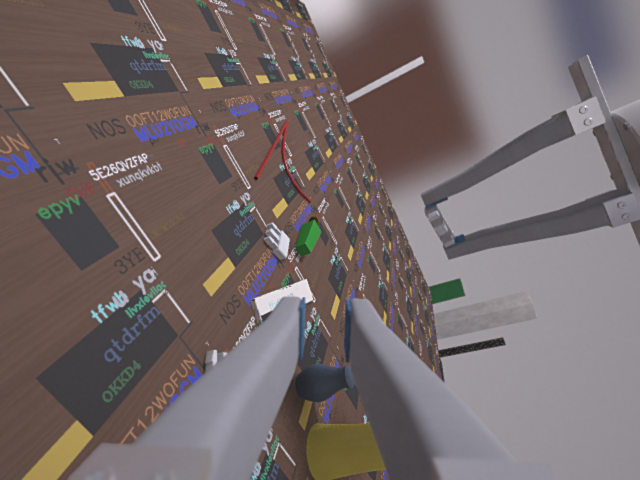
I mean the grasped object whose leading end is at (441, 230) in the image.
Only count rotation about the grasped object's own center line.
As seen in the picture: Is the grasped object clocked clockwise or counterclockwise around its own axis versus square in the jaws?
counterclockwise
